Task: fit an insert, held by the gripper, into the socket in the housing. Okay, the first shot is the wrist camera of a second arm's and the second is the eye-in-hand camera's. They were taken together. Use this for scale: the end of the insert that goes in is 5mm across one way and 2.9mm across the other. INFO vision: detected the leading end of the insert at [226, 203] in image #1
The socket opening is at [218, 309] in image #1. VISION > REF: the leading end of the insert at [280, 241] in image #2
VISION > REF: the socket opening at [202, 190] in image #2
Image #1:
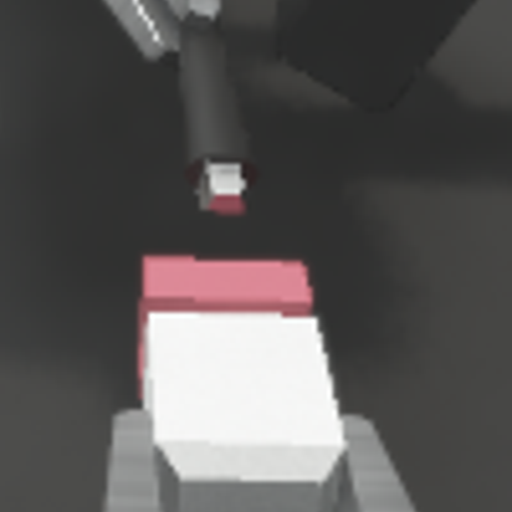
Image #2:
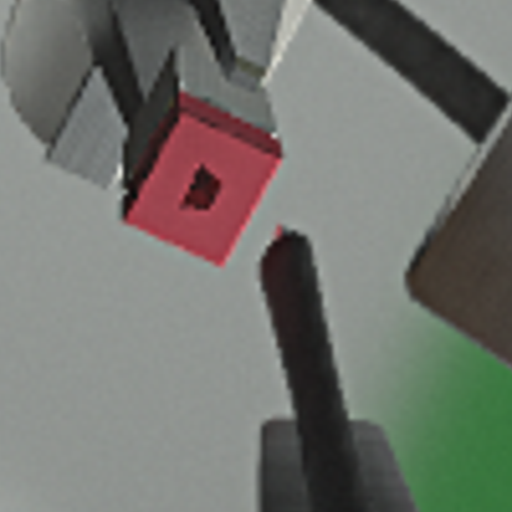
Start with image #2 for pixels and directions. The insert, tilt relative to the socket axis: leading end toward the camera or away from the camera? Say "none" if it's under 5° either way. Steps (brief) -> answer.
If it were straight, the insert would be seen about 29° from end-on
It's seen about 29° from end-on
Its rear end leans 29 - 29 = 0°
Final answer: none

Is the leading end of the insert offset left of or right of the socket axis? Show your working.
Leading end at [280, 241], socket at [202, 190]
Gap along the axis ≈ 5.3 mm
Pushed straight in, it lands at [275, 218]
Its miss has a component of 67.5 px right
Scale that way ≈ 8.66 px/mm
Offset = 67.5 / 8.66 = 7.8 mm
Final answer: Right

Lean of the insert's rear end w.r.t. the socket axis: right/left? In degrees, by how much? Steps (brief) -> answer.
Leading end at [280, 241]
30 mm back along its center line: [320, 412]
If it were straight, that would be at [319, 412]
The difference has a component of 0.3 px right
At about 11.43 px/mm, that's 0.3 / 11.43 = 0.0 mm
Its rear end leans asin(0.0 / 30) = 0° that way
Final answer: 0°

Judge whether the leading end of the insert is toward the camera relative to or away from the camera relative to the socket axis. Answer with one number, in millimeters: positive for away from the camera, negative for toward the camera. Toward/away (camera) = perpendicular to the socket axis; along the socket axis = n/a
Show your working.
Image #2: leading end at [280, 241], socket at [202, 190]
Image #1: leading end at [226, 203], socket at [218, 309]
Let g be the gap along the axis, d the offset away from image #2's camera, and s the offset to the right in image #2
s ≈ 7.8 mm
In image #2 it looks 6.3 mm out along the axis: 0.45 g + 0.89 d - 0.05 s = 6.3
In image #1 it looks 10.1 mm out along the axis: 0.7 g + 0.52 d + 0.5 s = 10.1
Solving: g = 5.2 mm, d = 4.9 mm
Final answer: 4.9
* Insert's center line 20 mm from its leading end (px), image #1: [208, 90]
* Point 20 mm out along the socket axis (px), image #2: [212, 283]
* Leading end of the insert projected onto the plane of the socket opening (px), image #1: [232, 238]

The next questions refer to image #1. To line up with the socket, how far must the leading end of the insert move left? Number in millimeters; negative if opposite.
2.4
